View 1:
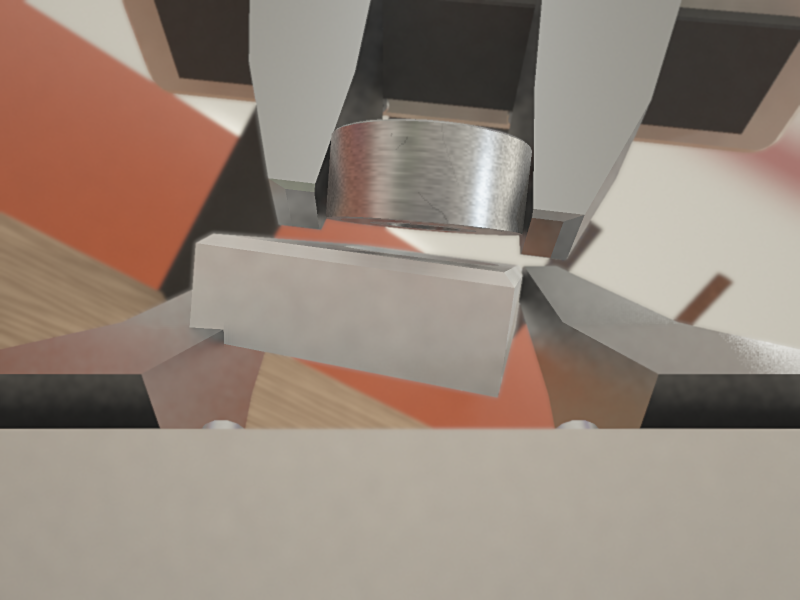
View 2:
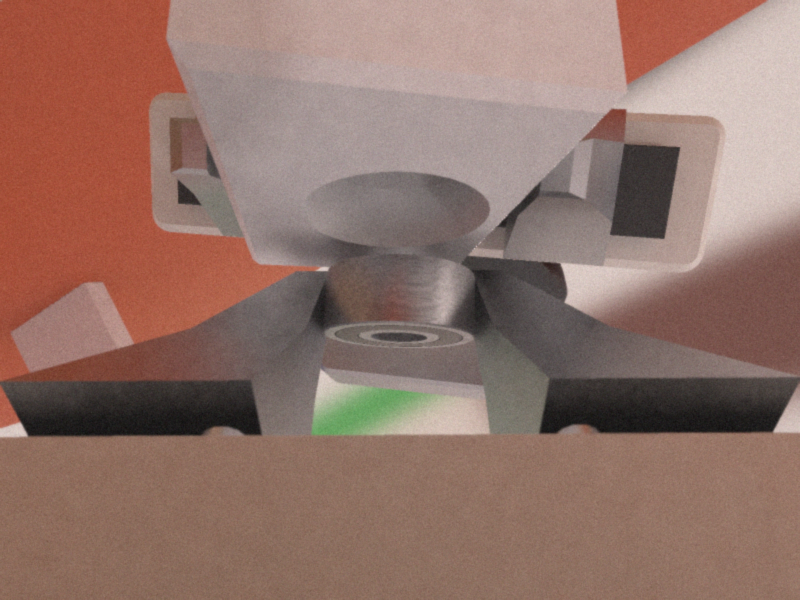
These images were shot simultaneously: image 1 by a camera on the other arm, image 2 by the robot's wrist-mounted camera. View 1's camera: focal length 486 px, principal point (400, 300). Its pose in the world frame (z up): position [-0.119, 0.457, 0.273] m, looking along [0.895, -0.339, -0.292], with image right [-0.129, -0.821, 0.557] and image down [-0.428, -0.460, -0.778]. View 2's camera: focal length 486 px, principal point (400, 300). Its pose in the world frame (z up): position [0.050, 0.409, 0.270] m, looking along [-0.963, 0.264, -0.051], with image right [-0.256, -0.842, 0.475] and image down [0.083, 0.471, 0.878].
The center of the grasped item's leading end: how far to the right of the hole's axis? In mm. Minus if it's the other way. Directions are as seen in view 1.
-0.3
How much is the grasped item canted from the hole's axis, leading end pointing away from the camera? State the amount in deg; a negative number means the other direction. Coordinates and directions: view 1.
-1
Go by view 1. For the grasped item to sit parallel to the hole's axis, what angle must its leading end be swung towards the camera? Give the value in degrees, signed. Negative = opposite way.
-1
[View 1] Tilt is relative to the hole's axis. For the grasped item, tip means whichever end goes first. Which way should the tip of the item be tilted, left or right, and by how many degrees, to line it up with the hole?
Left, 2 degrees
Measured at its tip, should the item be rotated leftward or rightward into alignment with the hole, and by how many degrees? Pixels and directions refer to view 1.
Leftward, 2°
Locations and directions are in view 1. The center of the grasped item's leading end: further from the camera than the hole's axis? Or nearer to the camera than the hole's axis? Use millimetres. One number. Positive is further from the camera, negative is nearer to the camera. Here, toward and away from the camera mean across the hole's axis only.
-20.8
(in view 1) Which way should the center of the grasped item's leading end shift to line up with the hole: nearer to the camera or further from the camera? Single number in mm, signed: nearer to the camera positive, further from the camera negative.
-20.8
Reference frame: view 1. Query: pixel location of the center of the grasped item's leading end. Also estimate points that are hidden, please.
(423, 227)
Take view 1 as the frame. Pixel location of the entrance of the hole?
(421, 255)
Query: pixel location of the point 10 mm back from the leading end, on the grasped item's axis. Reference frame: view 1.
(429, 161)
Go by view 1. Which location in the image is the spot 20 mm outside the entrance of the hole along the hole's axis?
(434, 152)
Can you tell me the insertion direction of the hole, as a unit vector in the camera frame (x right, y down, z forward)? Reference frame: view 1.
[-0.12, 0.99, 0.12]
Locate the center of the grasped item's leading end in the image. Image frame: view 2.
(400, 278)
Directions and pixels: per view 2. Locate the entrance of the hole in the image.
(396, 216)
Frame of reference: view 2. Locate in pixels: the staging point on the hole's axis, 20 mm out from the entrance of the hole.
(396, 334)
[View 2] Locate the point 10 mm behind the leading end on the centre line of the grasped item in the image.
(399, 325)
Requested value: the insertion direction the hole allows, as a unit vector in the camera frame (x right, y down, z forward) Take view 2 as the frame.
[-0.01, -0.97, 0.23]
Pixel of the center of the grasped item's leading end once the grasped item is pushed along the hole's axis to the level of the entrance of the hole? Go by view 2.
(400, 255)
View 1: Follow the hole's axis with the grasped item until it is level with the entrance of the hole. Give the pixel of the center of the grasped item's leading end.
(419, 258)
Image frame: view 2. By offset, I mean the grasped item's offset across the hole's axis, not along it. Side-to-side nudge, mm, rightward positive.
-0.8 mm
